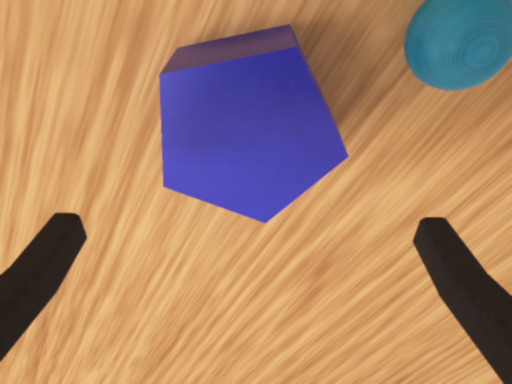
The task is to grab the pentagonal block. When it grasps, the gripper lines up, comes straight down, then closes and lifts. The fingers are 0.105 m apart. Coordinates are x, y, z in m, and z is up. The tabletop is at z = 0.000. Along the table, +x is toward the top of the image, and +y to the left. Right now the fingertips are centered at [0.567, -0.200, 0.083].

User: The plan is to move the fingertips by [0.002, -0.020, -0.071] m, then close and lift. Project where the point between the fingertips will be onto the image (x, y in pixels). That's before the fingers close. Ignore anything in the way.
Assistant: [295, 124]

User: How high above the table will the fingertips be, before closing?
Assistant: 0.012 m

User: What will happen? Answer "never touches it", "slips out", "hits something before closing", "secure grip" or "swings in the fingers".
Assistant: hits something before closing

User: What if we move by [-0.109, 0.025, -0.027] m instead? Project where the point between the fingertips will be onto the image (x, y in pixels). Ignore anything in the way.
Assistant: [207, 343]

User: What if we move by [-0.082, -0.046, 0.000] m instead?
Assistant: [354, 367]
